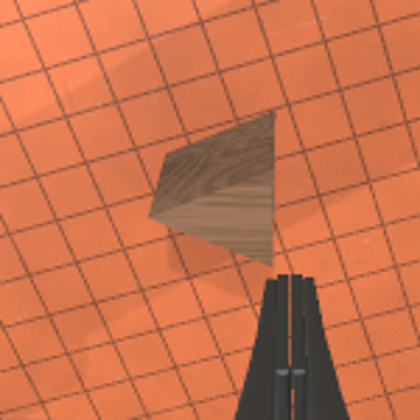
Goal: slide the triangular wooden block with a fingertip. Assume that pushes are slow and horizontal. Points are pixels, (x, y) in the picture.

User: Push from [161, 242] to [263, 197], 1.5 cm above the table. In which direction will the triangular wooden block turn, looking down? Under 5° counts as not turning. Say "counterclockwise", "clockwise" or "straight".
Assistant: counterclockwise

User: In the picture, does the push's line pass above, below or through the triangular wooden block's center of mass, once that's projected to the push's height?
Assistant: Below it

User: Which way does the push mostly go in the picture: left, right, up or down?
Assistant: right
